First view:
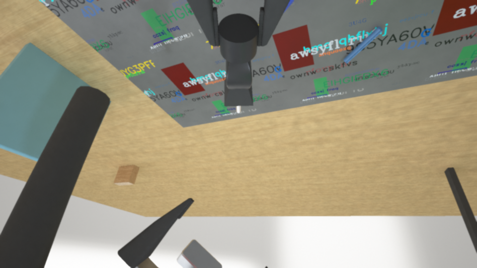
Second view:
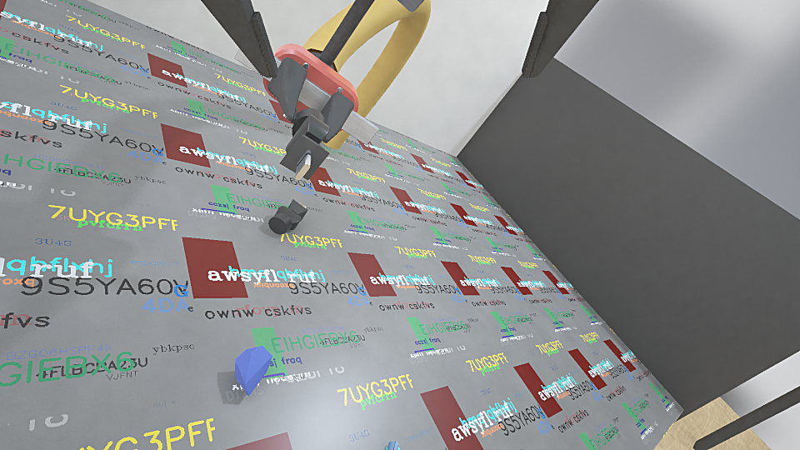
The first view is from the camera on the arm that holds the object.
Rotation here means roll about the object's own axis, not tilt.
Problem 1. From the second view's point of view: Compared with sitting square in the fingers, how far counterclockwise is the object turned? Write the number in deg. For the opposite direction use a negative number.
-1.7
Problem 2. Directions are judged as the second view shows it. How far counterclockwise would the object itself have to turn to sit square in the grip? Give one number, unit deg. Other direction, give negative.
1.7
